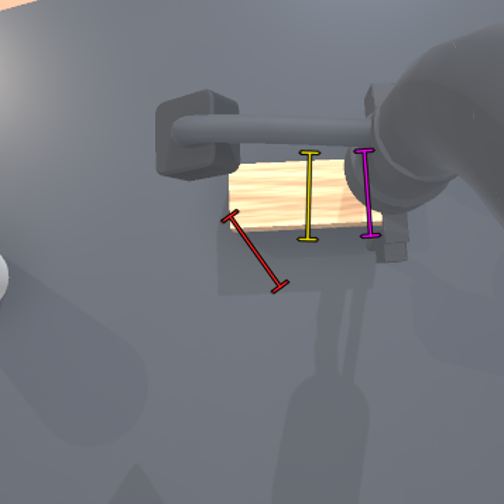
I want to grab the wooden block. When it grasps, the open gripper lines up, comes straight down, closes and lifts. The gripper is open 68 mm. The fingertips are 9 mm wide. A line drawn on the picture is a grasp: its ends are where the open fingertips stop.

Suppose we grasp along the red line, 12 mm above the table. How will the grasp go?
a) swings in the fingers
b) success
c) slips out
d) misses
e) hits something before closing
e
